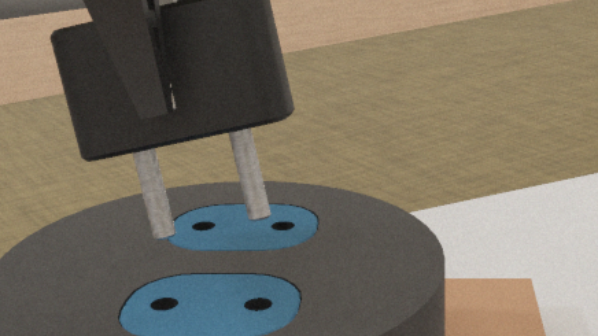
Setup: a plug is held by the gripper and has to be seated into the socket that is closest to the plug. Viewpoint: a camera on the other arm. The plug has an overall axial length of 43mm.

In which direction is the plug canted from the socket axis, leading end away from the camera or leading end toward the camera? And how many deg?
toward, 13 deg
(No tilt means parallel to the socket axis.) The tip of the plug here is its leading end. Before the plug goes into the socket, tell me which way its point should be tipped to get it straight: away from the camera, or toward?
Away
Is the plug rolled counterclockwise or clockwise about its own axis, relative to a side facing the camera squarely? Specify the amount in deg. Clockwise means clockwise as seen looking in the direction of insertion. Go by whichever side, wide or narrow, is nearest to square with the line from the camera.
clockwise, 15 deg
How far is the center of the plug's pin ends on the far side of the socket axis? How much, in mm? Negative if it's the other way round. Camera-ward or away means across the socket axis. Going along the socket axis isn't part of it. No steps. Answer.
-2.0
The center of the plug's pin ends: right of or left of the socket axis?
right
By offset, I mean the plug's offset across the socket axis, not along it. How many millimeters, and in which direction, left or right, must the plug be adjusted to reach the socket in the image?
1.5 mm, left
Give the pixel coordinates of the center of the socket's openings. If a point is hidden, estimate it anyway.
(211, 304)
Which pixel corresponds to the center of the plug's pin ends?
(212, 228)
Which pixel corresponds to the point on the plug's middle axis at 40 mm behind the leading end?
(162, 22)
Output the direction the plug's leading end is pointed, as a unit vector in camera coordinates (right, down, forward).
[0.21, 0.97, 0.15]
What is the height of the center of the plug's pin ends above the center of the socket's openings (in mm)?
17.1 mm
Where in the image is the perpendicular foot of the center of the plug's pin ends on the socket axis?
(204, 225)
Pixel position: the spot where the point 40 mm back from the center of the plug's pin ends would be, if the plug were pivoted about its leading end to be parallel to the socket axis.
(195, 21)
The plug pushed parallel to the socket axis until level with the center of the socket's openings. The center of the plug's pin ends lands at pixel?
(219, 308)
